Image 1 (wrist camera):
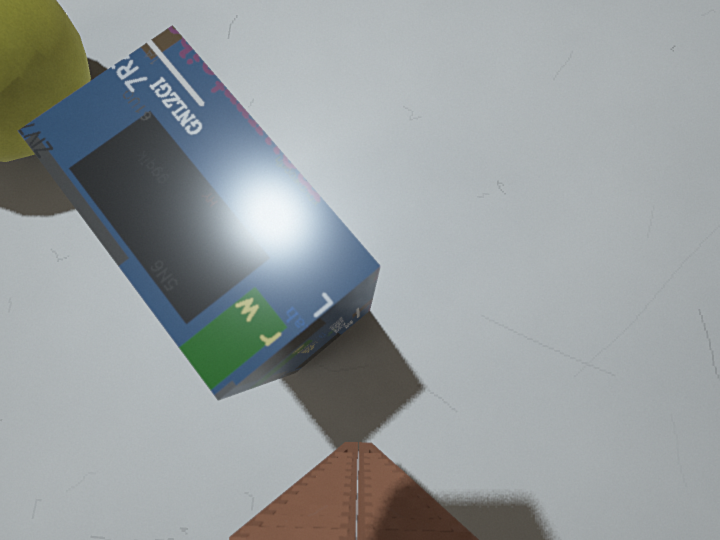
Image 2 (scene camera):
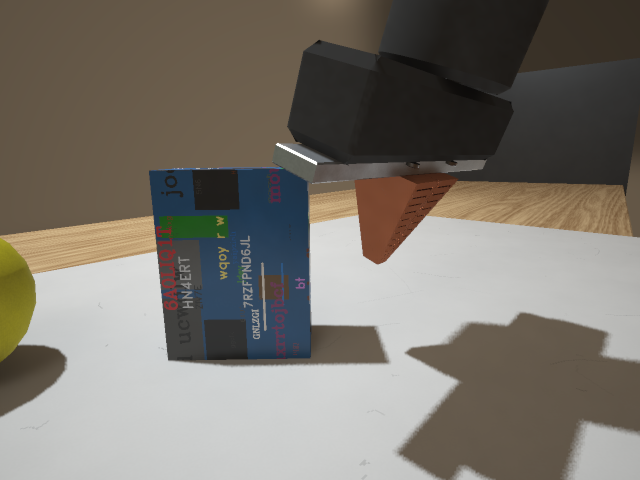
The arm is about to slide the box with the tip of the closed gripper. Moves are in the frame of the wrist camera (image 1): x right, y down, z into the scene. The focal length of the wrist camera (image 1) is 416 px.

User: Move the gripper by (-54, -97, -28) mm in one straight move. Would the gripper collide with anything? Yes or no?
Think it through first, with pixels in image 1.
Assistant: Path of the gripper's tip: (358, 456) to (73, 13)
Height above the table: 45 mm to 91 mm
After 22 mm, a finger hits the box at (218, 399).
Answer: Yes
